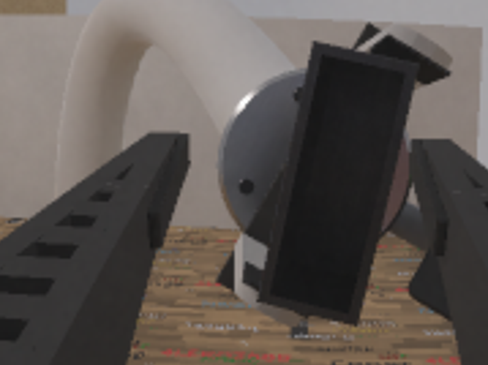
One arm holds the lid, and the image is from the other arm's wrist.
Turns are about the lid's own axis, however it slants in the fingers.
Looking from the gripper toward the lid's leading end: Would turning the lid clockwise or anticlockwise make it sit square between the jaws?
anticlockwise
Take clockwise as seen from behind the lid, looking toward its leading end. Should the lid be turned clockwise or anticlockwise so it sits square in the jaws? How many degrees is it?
anticlockwise, 17 degrees
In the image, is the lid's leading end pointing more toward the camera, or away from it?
toward
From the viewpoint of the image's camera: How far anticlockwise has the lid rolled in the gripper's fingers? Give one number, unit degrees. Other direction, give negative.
17
